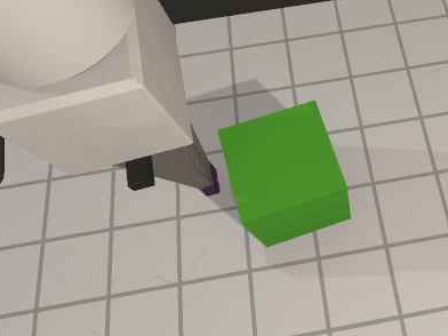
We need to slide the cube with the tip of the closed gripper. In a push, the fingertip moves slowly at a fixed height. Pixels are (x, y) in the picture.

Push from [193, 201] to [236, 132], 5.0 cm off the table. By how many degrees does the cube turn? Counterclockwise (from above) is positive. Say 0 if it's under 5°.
-20
